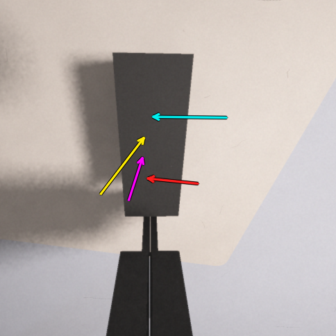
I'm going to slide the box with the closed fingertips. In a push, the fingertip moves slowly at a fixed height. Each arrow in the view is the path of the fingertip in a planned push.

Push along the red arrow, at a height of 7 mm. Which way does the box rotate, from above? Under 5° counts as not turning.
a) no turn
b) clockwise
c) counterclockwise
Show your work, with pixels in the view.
The push goes from [197, 183] to [148, 178].
In the view, it goes mostly left.
The center of mass is at [152, 136]. Projected to the push's height, it's at [151, 128].
The push's line passes below the center of mass.
Pushing left, below the center of mass, turns it clockwise.
Answer: b
